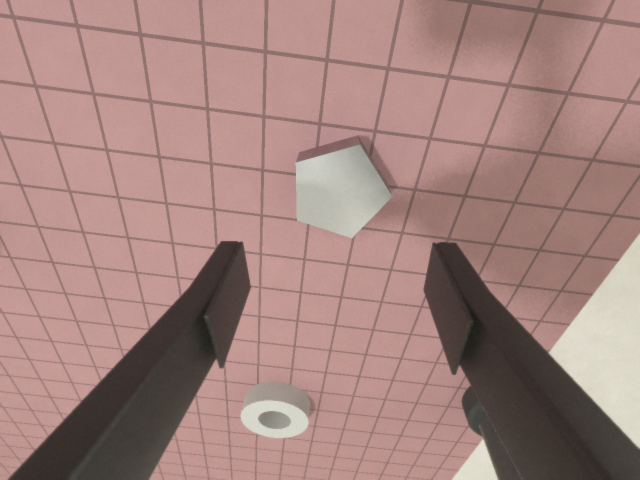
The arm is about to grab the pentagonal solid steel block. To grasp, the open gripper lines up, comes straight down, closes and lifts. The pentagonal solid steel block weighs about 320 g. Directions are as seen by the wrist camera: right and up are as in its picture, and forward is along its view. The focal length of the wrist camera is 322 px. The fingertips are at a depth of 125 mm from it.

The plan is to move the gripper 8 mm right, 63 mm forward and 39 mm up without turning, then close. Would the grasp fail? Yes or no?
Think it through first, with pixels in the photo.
Open fingertips: (285, 190) and (404, 190)
Their height above the table: 12 mm
Way in: clear.
The fingers overlap it by 7 mm from their tips.
Width at the pads: 54 mm
Once gripped, the pads press on it head-on.
Weight: about 320 g
Center of mass: (339, 188), 2 mm horizontally from the middle of where it's gripped
The pads can hold that.
Answer: No
